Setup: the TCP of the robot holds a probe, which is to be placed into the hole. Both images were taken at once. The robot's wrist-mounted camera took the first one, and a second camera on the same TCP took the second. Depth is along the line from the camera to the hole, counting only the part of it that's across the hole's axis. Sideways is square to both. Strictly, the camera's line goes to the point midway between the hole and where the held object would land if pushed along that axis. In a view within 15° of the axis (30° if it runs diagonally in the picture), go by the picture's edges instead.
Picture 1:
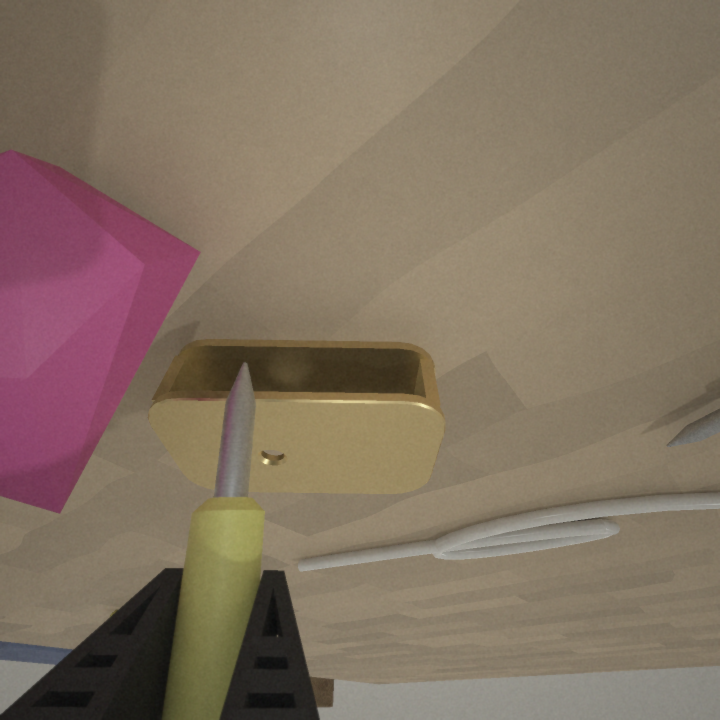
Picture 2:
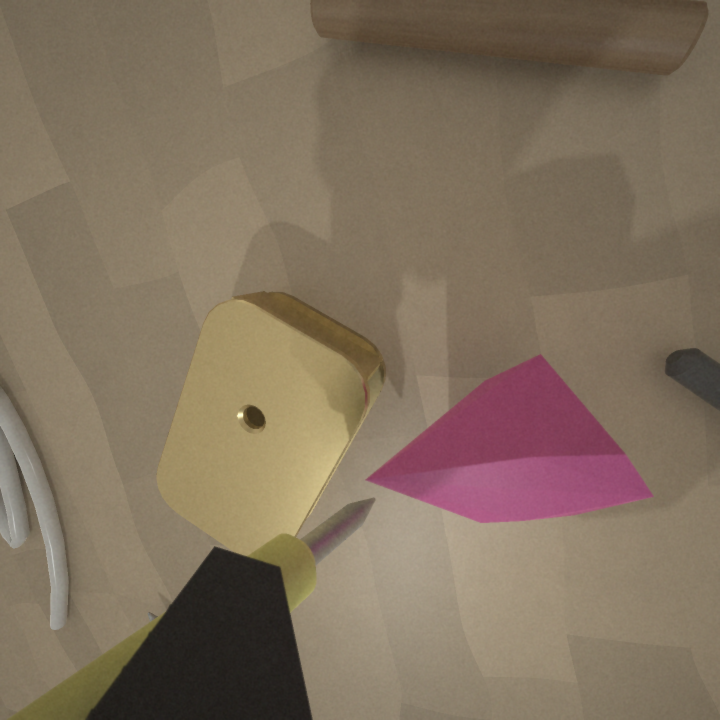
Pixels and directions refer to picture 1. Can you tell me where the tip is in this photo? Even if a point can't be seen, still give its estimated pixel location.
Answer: [245, 363]
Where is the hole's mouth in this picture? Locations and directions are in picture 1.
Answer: [272, 457]
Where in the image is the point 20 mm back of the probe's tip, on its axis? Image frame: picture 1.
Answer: [233, 473]
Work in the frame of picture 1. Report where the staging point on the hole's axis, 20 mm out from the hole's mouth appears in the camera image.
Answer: [255, 540]
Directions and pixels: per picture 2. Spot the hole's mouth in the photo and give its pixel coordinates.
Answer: [251, 419]
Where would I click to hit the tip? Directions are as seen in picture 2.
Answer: [374, 499]
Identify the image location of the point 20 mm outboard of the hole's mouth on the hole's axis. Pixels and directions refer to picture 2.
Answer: [193, 463]
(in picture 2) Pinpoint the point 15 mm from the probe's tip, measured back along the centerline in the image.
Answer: [332, 532]
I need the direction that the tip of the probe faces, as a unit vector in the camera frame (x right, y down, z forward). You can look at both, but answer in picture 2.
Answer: [0.57, -0.12, 0.81]
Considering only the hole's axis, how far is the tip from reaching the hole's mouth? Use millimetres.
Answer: 0.3 mm
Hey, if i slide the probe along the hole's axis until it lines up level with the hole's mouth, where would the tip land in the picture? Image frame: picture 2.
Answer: [374, 498]
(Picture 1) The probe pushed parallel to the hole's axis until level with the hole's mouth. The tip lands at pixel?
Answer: [245, 362]
